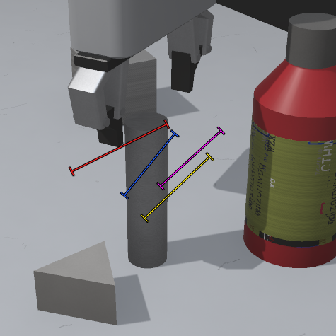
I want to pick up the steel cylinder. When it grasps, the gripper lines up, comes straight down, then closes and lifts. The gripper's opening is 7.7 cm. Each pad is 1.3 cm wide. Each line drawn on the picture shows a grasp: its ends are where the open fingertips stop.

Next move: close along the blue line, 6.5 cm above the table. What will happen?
It's held firmly, and lifts cleanly.
